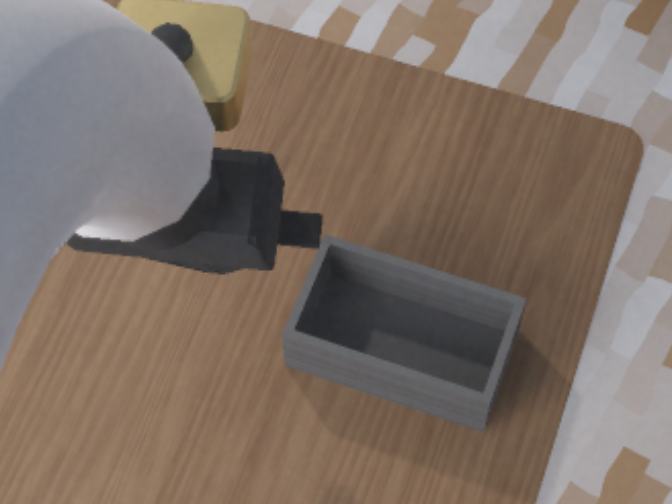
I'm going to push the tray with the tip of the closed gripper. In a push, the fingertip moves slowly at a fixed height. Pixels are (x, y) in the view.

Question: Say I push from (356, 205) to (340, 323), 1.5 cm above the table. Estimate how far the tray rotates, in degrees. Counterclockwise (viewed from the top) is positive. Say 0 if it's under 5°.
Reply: 40
